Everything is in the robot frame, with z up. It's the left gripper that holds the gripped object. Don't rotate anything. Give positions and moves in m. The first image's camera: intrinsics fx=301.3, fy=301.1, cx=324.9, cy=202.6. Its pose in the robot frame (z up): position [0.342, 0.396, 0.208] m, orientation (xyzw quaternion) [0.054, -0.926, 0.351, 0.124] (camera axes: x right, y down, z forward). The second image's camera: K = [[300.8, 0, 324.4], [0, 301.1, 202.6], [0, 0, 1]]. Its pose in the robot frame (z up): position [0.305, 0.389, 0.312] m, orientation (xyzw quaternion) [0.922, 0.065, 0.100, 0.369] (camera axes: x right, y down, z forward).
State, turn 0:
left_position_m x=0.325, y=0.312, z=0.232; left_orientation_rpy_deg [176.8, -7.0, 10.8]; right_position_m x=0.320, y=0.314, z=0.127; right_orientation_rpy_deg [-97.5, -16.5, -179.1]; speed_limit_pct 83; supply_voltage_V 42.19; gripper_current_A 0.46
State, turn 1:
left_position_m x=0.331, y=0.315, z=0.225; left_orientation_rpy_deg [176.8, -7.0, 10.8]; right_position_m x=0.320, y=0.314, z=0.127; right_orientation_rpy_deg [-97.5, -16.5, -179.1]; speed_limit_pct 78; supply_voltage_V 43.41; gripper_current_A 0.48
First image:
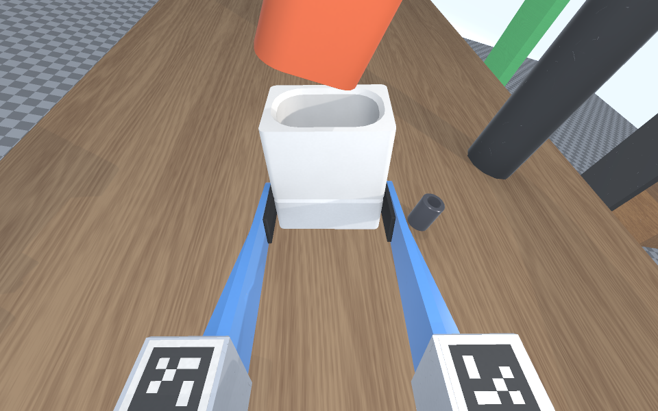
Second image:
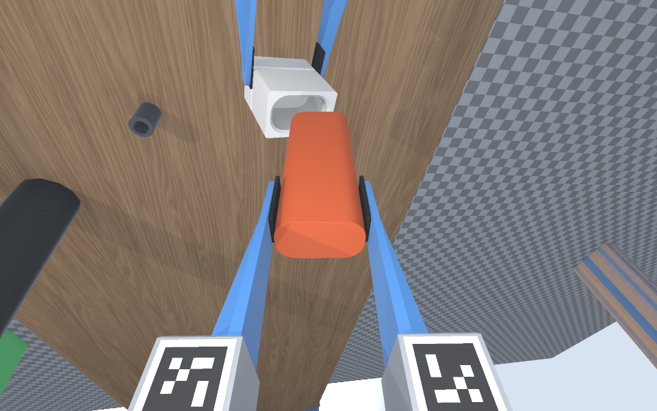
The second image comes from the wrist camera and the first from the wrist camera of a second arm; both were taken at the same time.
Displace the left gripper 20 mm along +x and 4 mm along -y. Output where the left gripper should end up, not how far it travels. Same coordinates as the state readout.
x=0.351, y=0.311, z=0.225
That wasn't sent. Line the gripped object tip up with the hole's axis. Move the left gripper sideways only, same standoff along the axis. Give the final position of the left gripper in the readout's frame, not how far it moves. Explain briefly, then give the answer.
Now at x=0.331, y=0.315, z=0.225
Move by x=-0.005, y=0.000, z=0.002
x: 0.331 - 0.005 = 0.326
y: 0.315 + 0.000 = 0.315
z: 0.225 + 0.002 = 0.227
Answer: x=0.326, y=0.315, z=0.227
